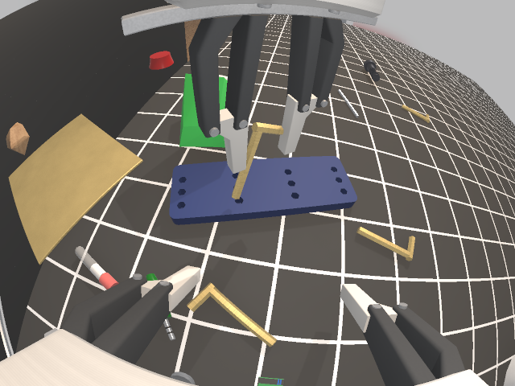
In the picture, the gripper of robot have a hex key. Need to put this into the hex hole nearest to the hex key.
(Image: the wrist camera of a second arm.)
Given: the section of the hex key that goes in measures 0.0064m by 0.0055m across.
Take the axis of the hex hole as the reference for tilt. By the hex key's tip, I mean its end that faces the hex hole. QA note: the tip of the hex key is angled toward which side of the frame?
Left
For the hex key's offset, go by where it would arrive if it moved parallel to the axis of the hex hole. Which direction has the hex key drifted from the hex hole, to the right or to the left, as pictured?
It has drifted to the left.
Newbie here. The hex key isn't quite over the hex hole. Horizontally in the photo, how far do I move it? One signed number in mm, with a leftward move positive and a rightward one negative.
-3 mm
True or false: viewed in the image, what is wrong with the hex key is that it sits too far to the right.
False
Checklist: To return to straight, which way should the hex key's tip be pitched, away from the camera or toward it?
The tip should be pitched 21° away from the camera.
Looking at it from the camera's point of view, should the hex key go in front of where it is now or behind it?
behind
